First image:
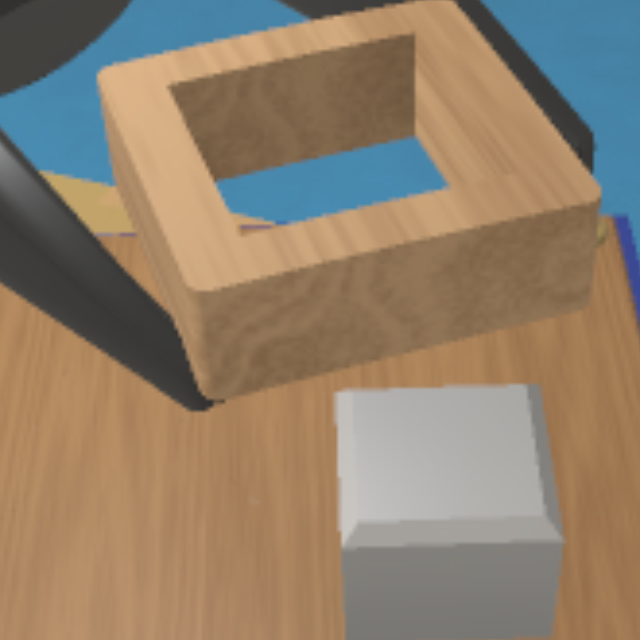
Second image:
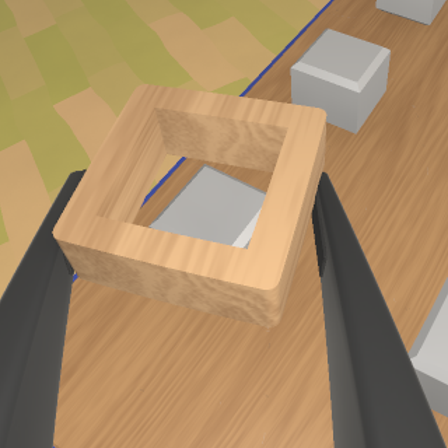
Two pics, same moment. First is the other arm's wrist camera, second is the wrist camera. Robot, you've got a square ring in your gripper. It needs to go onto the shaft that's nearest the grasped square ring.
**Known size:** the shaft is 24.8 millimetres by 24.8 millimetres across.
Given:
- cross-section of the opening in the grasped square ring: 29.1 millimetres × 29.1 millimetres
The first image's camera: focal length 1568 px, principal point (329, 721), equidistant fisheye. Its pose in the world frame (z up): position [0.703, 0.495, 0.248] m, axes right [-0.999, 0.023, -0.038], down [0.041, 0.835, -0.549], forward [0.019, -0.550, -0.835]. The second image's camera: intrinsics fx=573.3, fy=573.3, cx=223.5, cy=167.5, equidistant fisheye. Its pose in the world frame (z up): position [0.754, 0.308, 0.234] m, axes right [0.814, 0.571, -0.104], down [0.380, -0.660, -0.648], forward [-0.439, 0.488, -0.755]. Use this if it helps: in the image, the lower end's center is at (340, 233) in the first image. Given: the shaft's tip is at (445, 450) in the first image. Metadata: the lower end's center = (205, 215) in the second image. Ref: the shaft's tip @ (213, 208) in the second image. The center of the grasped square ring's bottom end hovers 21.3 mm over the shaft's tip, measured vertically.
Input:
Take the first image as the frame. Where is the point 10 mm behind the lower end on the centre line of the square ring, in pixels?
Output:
(336, 161)
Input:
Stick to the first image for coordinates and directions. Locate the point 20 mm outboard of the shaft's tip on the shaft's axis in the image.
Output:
(448, 321)
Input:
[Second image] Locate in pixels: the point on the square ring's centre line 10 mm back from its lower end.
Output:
(198, 186)
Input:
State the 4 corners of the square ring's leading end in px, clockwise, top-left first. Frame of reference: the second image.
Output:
(151, 129), (326, 157), (278, 330), (73, 277)
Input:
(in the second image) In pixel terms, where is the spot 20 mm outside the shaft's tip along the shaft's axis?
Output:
(203, 156)
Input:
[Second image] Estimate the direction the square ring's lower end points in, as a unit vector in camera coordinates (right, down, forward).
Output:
[0.10, 0.65, 0.75]
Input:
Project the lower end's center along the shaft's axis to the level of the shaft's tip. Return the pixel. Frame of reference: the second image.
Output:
(217, 267)
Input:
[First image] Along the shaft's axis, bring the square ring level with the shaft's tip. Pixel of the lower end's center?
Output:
(345, 369)
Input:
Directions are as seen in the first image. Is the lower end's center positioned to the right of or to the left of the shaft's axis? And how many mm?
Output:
11.6 mm left
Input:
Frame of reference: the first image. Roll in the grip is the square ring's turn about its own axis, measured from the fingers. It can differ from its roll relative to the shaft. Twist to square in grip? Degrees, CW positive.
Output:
-18°
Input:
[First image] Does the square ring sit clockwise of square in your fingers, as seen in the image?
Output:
Yes
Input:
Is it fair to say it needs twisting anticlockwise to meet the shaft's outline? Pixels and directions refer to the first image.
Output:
No
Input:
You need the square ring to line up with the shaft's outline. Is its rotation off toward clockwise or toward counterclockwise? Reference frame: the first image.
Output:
It's off toward counterclockwise.
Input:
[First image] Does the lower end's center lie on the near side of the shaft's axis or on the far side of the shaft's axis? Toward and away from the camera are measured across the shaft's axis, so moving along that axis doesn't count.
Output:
far side
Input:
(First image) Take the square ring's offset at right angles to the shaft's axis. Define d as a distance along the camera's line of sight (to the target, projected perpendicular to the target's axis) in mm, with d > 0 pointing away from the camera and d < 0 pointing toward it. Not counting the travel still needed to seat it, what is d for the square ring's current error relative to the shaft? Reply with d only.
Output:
13.5
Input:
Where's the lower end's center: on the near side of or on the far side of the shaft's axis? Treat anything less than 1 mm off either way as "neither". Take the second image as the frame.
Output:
near side
